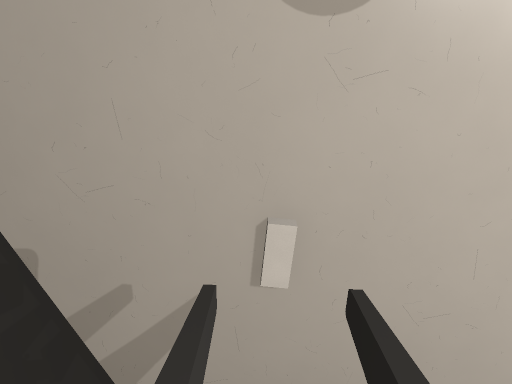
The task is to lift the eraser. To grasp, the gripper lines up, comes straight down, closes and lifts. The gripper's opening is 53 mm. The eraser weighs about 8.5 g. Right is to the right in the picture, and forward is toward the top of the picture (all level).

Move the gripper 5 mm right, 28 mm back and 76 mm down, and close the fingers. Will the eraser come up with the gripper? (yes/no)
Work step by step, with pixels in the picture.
Open fingertips: (242, 257) and (320, 259)
Their height above the table: 15 mm
Way in: clear.
Between the pads: nothing. They close 4 mm short of it.
Answer: no

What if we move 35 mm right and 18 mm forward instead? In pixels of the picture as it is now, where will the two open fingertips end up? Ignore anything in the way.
(304, 259) and (442, 263)
